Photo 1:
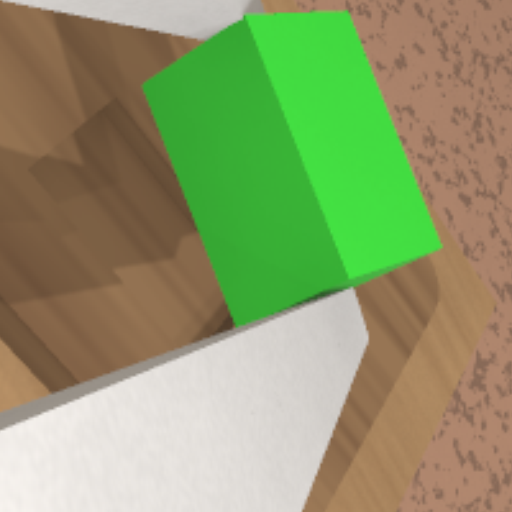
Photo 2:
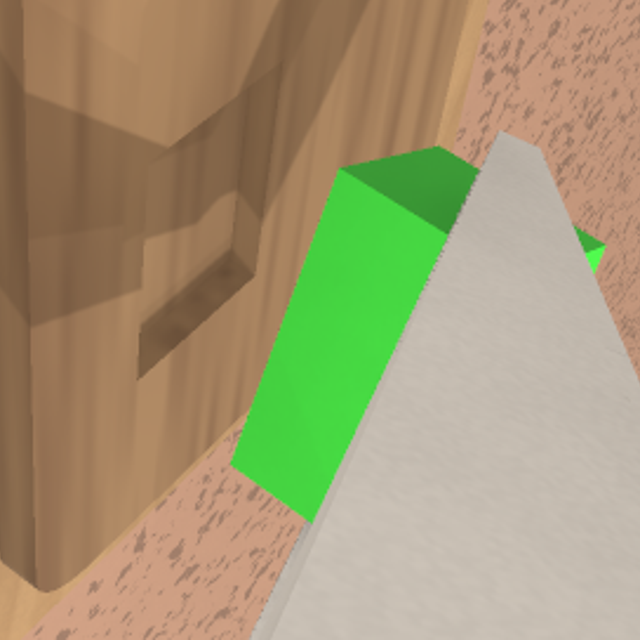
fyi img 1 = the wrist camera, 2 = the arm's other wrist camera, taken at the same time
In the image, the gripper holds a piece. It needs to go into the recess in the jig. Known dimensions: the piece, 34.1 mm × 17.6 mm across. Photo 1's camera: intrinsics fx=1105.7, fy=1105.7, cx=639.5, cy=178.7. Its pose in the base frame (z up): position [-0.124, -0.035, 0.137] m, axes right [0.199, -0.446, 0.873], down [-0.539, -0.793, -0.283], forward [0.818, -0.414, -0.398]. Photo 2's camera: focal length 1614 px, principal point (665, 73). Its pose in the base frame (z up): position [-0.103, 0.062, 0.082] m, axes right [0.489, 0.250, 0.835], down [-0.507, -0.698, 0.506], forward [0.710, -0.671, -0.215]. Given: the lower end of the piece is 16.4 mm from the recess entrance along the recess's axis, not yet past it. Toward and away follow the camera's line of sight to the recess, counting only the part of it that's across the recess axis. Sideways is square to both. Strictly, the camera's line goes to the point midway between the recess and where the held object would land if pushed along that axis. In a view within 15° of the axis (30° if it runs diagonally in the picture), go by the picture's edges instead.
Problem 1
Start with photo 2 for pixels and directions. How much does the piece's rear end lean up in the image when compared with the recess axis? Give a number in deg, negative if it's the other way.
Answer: +1
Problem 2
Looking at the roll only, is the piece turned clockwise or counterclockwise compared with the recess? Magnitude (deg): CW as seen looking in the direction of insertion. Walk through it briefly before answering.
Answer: Across its leading end, its midline runs from (284, 439) to (391, 156)
Matched to the recess, that would run from (334, 405) to (339, 183)
So it's rolled about 27° clockwise
Answer: 27 degrees clockwise
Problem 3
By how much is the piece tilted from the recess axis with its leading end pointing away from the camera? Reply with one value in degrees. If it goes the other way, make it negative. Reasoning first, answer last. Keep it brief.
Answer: Leading end at (336, 301)
10 mm back along its center line: (411, 350)
If it were straight, that would be at (414, 354)
The difference has a component of 3.5 px towards the camera
At about 2.48 px/mm, that's 3.5 / 2.48 = 1.4 mm
Its rear end leans asin(1.4 / 10) = 8° that way, so its leading end points away from the camera
Answer: +8
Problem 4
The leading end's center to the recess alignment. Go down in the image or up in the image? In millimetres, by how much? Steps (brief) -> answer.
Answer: Leading end at (336, 301), recess at (207, 225)
Gap along the axis ≈ 16.4 mm
Pushed straight in, it lands at (213, 217)
Its miss has a component of 9.9 px up in the image
Scale that way ≈ 9.77 px/mm
Offset = 9.9 / 9.77 = 1.0 mm
Answer: 1.0 mm down
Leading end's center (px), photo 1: (242, 195)
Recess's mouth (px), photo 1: (157, 234)
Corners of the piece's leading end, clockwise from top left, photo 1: (141, 84), (247, 74), (334, 295), (236, 330)
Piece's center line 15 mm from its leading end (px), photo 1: (314, 155)
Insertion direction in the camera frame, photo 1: [-0.87, 0.28, 0.40]
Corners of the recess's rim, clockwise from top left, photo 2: (148, 163), (283, 60), (255, 275), (136, 381)
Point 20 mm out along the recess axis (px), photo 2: (358, 328)
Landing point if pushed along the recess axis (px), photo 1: (157, 227)
